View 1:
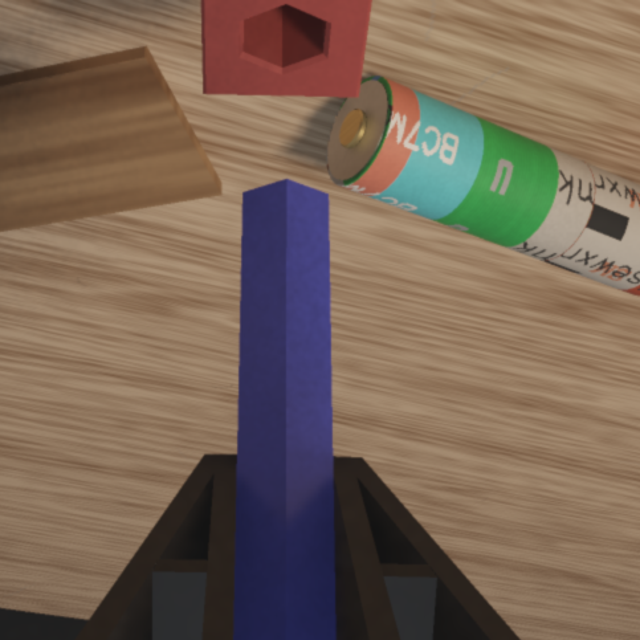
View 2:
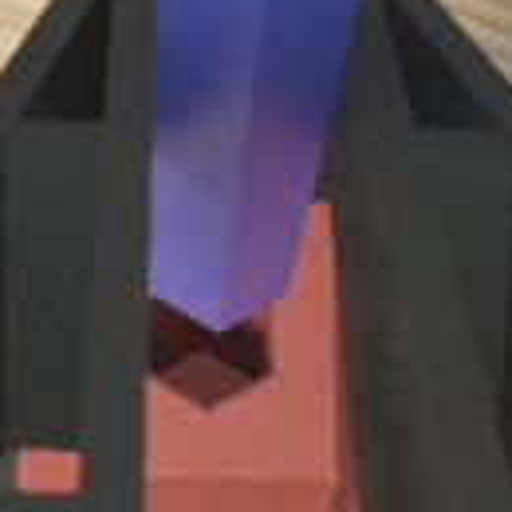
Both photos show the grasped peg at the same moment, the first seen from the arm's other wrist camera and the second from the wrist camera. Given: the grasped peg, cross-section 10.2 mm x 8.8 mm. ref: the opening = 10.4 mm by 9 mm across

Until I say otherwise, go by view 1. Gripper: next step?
It's lined up and straight, so slide it straight in.
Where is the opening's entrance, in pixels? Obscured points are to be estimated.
[284, 40]
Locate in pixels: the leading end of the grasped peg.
[284, 207]
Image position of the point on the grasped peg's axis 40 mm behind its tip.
[283, 578]
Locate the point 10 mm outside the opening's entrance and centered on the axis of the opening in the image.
[284, 112]
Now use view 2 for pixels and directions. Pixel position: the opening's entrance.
[210, 333]
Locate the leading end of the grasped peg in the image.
[219, 253]
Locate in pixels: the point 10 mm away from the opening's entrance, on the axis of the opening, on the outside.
[214, 300]
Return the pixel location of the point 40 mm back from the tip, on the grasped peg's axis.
[245, 41]
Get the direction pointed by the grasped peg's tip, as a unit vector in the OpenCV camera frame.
[-0.01, 0.44, 0.90]
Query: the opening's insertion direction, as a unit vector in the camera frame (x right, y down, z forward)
[-0.01, 0.44, 0.90]
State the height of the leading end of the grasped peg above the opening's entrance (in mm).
22 mm
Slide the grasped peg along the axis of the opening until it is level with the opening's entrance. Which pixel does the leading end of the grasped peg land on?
[209, 332]
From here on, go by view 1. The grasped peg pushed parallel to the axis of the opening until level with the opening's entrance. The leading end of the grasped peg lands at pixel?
[284, 40]
